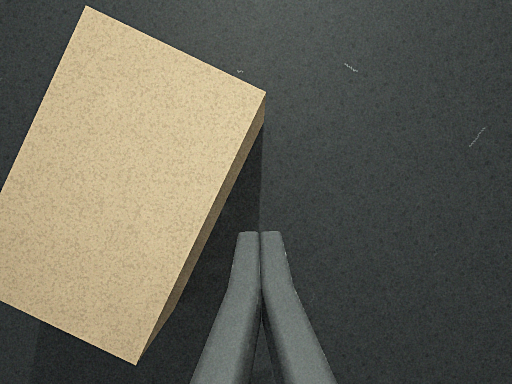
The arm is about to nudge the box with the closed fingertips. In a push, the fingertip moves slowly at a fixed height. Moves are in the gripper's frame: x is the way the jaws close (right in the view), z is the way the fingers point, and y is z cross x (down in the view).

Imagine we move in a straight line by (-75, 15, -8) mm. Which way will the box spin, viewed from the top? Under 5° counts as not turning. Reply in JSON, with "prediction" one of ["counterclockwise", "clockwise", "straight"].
{"prediction": "clockwise"}

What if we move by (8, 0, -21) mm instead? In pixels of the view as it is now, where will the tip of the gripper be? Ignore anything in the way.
(280, 287)

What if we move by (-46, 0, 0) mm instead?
(156, 252)
